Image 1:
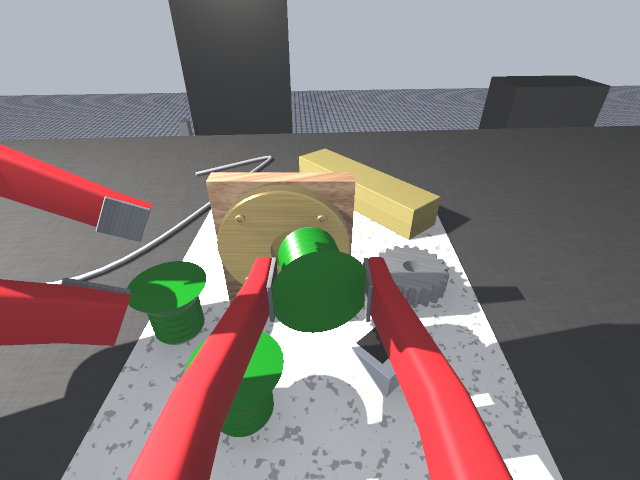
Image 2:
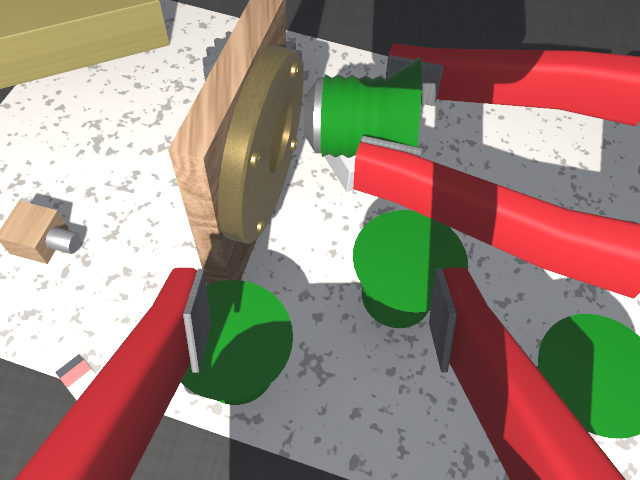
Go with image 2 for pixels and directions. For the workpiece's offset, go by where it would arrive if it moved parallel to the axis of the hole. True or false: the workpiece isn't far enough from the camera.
True
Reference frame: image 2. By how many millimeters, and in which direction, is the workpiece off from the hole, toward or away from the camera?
3.9 mm toward the camera
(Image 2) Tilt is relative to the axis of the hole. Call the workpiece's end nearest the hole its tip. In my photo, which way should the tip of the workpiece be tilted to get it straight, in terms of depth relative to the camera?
Away from the camera
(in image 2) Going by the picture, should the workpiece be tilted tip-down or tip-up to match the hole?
tip-up
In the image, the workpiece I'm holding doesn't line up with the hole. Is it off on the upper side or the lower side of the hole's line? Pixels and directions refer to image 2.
upper
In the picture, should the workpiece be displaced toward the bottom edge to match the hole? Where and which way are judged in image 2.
Yes
